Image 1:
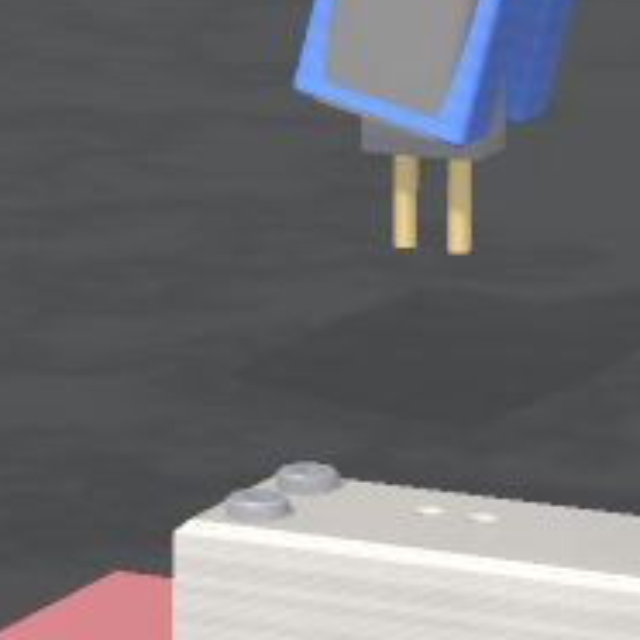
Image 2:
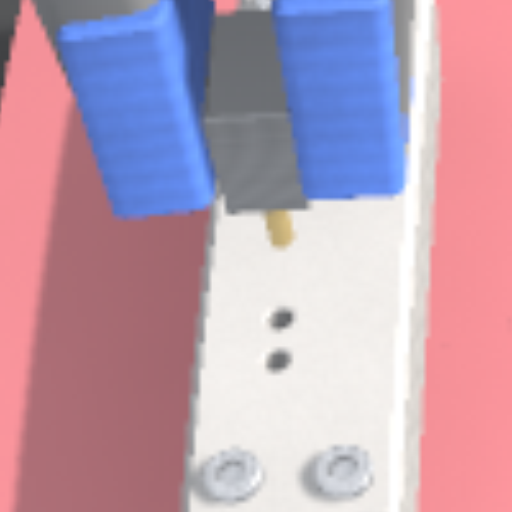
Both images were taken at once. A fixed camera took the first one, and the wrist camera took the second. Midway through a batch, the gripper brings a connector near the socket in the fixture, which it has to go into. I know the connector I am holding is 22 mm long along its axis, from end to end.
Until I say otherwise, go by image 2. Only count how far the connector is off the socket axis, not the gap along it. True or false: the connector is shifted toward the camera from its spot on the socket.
True
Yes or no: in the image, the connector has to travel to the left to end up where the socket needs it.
Yes
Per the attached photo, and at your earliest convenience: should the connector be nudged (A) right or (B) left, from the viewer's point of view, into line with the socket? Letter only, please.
B
